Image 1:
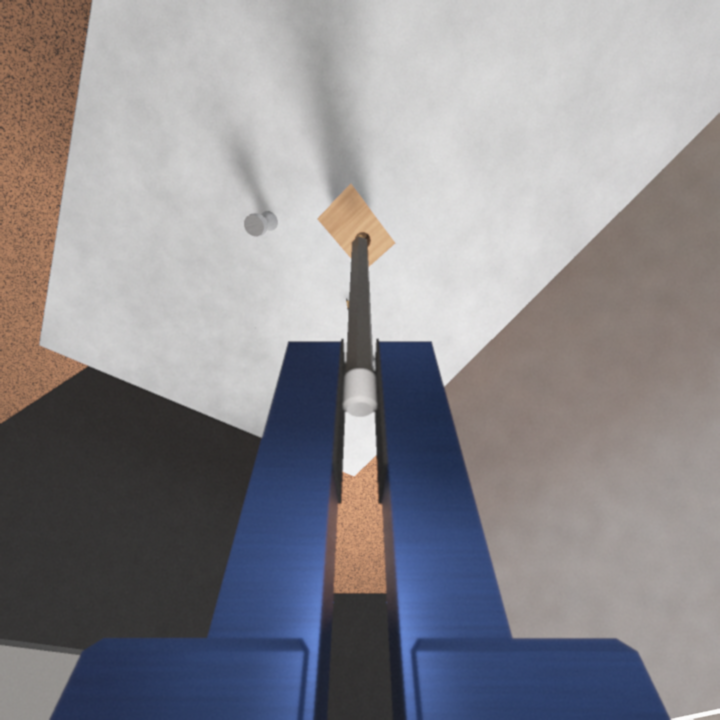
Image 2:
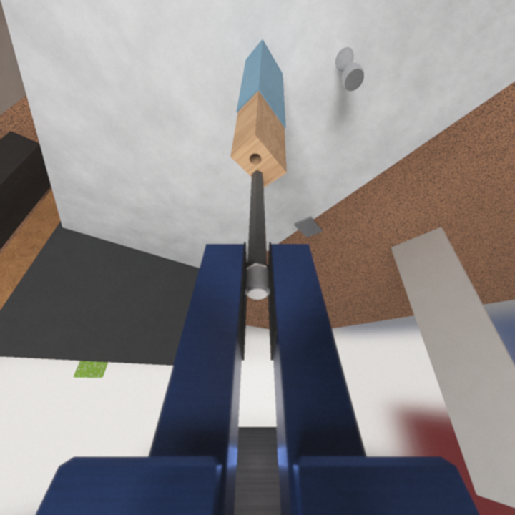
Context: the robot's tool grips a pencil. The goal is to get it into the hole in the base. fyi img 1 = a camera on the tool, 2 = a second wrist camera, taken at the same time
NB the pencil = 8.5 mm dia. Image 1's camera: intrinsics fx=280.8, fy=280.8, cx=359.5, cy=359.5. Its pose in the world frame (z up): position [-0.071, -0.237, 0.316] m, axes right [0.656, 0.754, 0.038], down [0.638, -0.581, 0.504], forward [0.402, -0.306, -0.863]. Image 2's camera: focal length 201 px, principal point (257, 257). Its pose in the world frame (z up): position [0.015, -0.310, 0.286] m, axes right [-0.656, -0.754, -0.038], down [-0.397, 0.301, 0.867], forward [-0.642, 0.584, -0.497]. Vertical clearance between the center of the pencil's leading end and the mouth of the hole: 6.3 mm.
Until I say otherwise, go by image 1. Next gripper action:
Tilt the pencil's tail end 2.1° to the right and 14.9° toward the top of the picture, pivoting on its leading end. Move the pencil 1.7 mm to the right and 3.6 mm toward the bottom of the picture. Then slide it straight in.
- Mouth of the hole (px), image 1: (362, 240)
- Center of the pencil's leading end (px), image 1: (360, 234)
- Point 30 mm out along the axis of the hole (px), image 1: (365, 249)
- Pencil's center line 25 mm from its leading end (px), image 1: (360, 256)
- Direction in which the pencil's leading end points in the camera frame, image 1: [0.00, -0.71, 0.70]
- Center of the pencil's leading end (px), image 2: (257, 169)
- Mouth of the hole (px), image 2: (255, 159)
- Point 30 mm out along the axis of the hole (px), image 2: (253, 187)
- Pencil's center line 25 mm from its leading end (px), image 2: (257, 184)
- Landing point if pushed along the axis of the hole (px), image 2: (257, 163)
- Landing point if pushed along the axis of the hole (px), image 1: (359, 233)
